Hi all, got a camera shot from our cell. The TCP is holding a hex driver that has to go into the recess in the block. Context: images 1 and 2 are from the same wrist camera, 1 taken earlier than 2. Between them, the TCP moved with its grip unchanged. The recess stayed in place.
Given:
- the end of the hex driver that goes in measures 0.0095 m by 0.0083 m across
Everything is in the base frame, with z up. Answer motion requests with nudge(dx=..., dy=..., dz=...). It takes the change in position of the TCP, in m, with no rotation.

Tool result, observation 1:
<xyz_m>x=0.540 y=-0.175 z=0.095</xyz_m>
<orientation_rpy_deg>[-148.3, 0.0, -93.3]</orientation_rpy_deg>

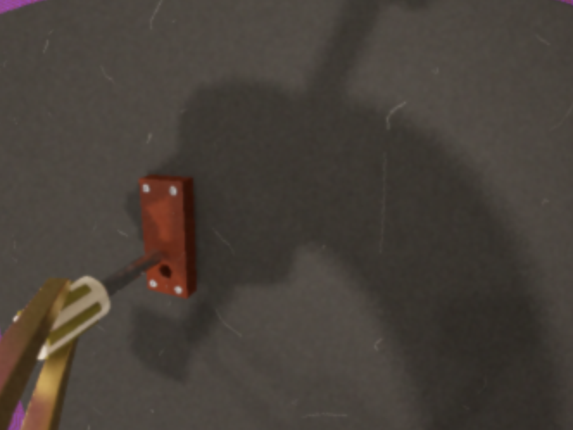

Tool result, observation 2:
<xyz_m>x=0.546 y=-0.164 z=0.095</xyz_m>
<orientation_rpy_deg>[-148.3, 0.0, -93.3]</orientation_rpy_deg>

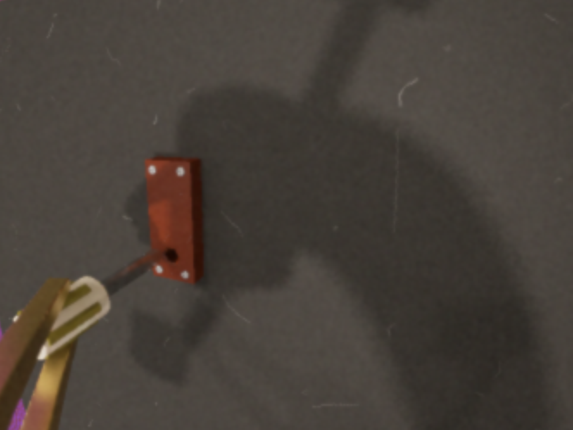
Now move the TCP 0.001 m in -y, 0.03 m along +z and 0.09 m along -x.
nudge(dx=-0.090, dy=-0.001, dz=0.030)
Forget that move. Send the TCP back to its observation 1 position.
nudge(dx=-0.006, dy=-0.011, dz=0.000)
